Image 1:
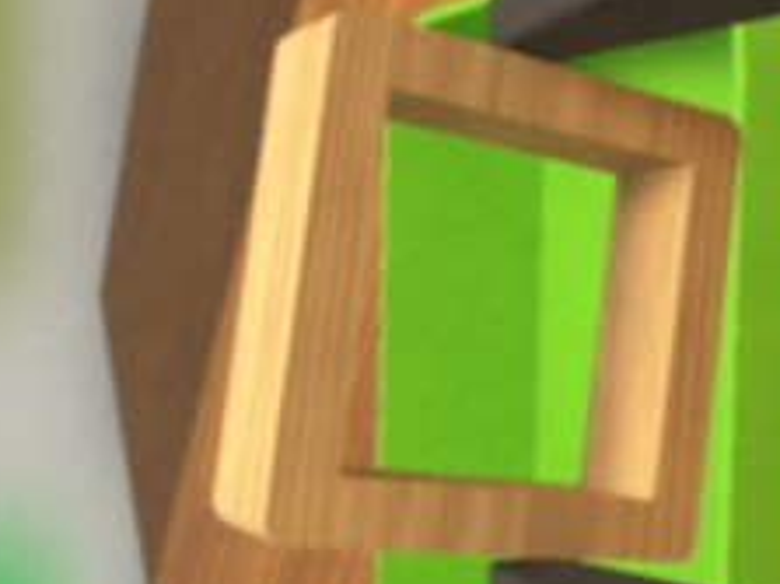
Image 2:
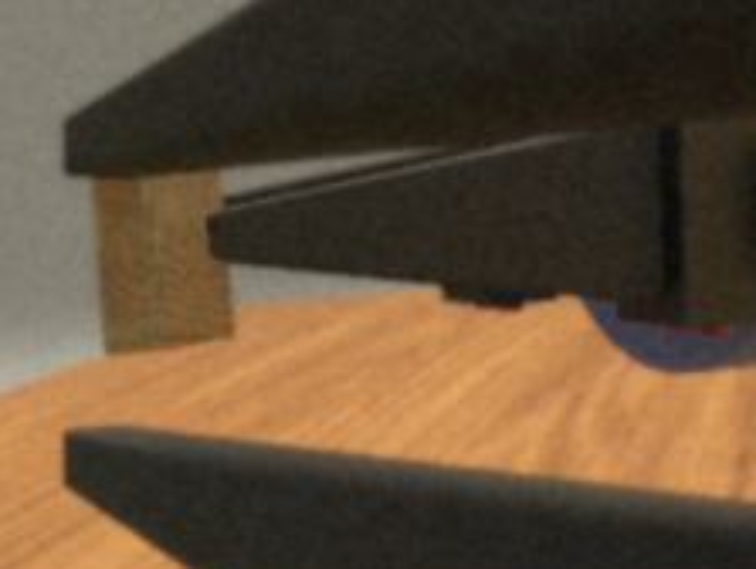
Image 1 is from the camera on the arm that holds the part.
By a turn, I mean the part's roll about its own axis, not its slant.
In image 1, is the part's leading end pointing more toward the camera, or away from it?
Away

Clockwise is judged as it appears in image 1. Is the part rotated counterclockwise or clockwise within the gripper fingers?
Clockwise

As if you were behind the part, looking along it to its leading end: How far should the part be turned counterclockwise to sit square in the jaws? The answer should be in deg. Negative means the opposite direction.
8
